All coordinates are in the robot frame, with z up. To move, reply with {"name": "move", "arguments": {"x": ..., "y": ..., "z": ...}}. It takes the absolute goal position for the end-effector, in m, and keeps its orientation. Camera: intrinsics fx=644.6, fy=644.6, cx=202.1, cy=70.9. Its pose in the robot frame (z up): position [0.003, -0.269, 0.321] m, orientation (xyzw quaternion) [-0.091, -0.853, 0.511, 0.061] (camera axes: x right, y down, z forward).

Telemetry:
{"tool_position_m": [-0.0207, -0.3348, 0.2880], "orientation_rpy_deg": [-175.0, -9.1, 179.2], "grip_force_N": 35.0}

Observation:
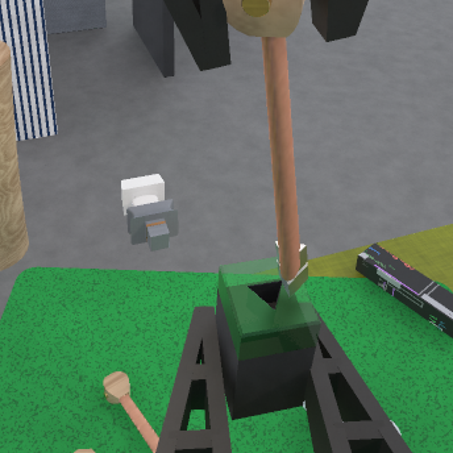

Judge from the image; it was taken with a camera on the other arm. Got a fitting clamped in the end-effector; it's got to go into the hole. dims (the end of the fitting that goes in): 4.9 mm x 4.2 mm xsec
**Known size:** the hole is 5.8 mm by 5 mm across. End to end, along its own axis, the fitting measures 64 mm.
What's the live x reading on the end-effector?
-0.0207
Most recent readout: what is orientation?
[-175.0, -9.1, 179.2]
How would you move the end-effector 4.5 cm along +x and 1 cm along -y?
{"name": "move", "arguments": {"x": 0.0243, "y": -0.3448, "z": 0.2880}}
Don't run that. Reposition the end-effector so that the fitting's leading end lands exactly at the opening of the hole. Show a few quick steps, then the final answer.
Now at [-0.0207, -0.3348, 0.2880]
Move by [0.0034, -0.0013, -0.0024]
x: -0.0207 + 0.0034 = -0.0173
y: -0.3348 - 0.0013 = -0.3361
z: 0.2880 - 0.0024 = 0.2856
Final answer: {"name": "move", "arguments": {"x": -0.0173, "y": -0.3361, "z": 0.2856}}
